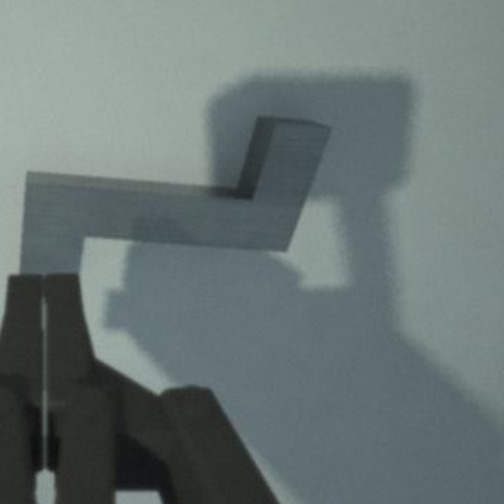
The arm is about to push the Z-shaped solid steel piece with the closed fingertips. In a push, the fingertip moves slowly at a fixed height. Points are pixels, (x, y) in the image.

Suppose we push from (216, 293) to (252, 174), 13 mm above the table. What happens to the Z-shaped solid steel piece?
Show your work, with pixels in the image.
In the image, it goes mostly up.
The center of mass is at (157, 211).
The push's line passes right of the center of mass.
Pushing up, right of the center of mass, turns it counterclockwise.
Answer: It slides, and turns counterclockwise by about 30° (seen from above).
